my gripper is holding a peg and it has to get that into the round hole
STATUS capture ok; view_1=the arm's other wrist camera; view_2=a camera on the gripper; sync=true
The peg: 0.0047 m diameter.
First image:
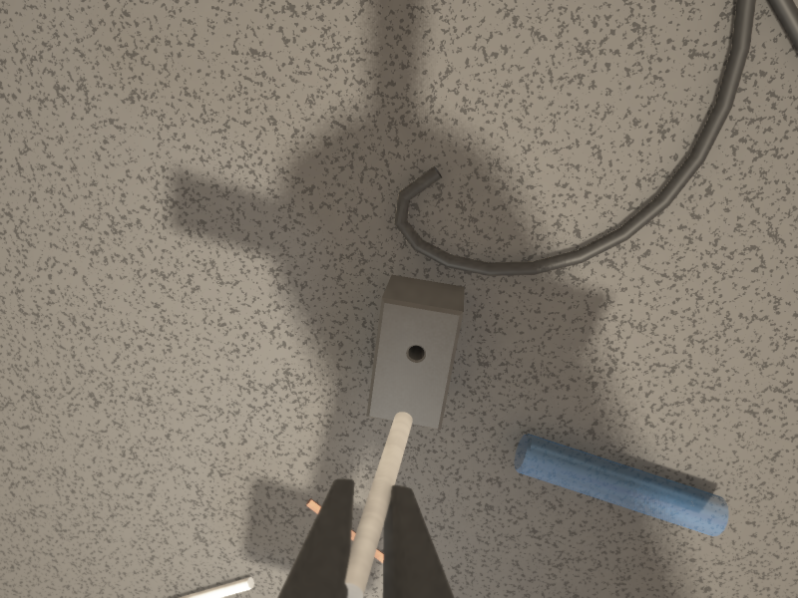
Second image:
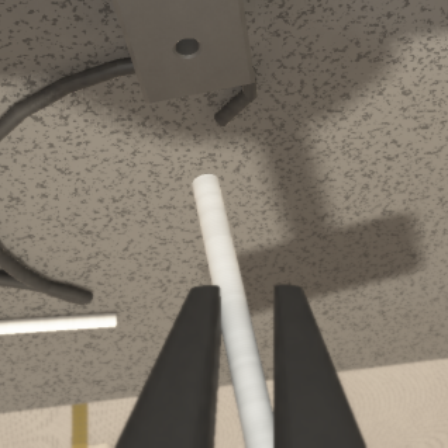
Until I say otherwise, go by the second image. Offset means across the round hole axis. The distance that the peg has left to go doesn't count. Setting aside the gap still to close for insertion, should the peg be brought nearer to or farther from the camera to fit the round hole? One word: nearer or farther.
farther
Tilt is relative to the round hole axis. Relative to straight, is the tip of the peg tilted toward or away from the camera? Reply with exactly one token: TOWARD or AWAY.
AWAY
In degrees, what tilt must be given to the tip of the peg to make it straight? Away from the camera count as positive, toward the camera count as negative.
-4.0°
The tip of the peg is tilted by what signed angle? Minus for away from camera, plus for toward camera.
-4.0°
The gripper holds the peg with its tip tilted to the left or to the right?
The tip is tilted to the left.
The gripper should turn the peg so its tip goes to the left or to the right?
So the tip goes to the right.
